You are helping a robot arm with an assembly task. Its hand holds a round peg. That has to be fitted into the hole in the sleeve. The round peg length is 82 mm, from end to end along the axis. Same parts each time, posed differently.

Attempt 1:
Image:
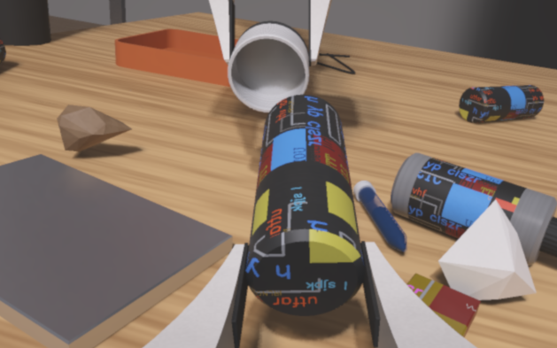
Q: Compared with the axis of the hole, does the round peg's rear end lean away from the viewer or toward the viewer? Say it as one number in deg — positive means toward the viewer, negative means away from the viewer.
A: -1.9
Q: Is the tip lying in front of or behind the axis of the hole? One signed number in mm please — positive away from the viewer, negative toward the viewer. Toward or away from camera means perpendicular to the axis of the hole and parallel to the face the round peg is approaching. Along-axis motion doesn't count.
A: 10.7
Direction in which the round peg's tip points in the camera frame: [-0.02, -0.55, 0.83]

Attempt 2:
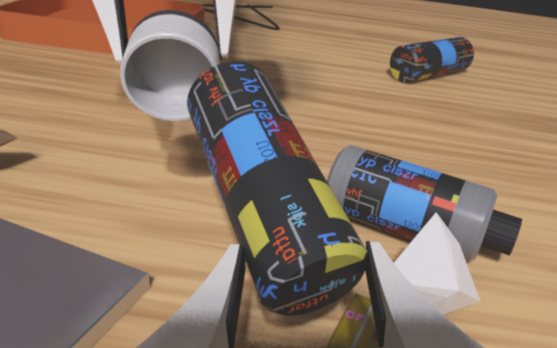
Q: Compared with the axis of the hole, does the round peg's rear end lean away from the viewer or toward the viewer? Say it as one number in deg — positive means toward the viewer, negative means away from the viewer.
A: -7.3
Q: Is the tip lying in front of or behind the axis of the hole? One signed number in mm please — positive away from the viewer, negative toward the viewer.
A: 0.9
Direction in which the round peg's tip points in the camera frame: [-0.39, -0.70, 0.60]

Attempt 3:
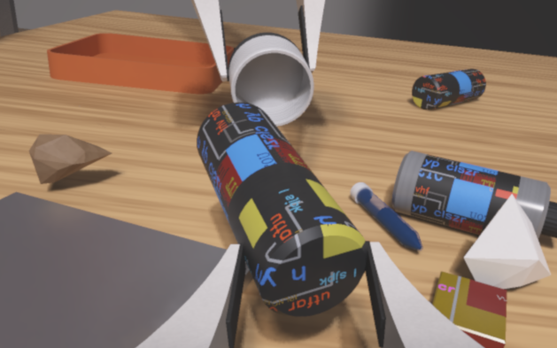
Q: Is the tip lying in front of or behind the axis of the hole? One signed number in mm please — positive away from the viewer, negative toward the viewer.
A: 7.4
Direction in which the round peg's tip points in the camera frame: [-0.38, -0.50, 0.78]

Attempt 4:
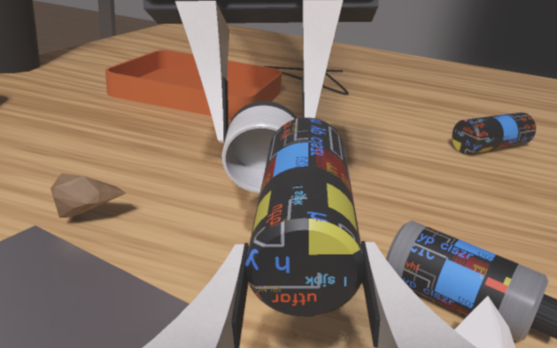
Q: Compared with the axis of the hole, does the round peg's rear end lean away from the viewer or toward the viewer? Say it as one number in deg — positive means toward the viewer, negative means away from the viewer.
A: 8.4
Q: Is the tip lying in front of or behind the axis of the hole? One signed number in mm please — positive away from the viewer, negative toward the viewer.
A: -9.4
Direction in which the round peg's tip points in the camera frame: [0.00, -0.43, 0.90]

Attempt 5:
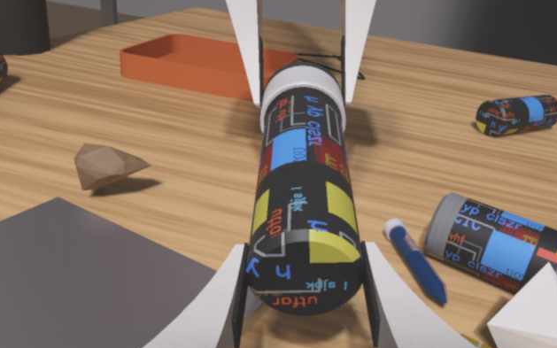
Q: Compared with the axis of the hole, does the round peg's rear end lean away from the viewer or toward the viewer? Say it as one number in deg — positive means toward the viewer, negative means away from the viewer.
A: 0.0
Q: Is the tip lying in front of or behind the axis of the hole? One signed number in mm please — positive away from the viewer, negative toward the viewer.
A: 0.0
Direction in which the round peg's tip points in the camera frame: [-0.02, -0.55, 0.83]

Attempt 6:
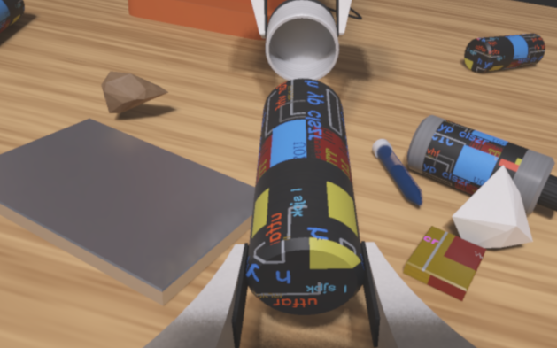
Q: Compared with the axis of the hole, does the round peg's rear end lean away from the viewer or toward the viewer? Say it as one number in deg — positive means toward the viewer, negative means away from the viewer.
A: 0.0
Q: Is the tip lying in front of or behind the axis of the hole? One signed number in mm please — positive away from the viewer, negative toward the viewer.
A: 0.1
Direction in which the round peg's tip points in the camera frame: [-0.02, -0.64, 0.77]

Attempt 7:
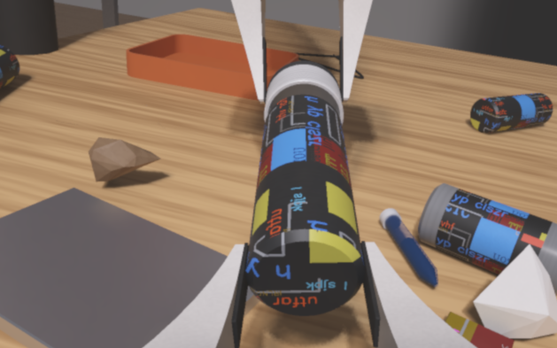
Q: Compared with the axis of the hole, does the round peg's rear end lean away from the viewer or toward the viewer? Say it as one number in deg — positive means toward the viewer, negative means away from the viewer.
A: 0.0
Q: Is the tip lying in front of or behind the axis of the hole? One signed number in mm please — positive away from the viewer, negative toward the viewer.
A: -5.0
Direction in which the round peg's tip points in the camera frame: [-0.02, -0.55, 0.83]

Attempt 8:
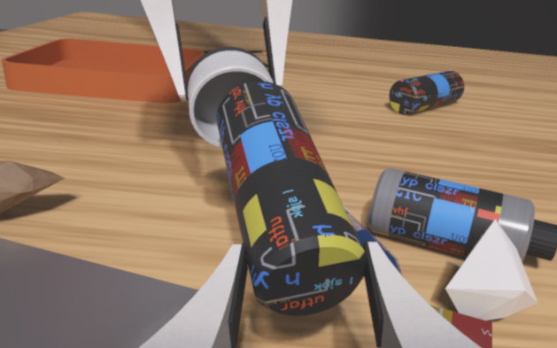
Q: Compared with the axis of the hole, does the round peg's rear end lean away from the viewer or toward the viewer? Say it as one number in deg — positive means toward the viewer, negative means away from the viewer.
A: -6.0
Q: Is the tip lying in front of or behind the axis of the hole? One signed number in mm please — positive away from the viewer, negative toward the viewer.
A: 3.1
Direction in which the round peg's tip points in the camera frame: [-0.26, -0.62, 0.74]
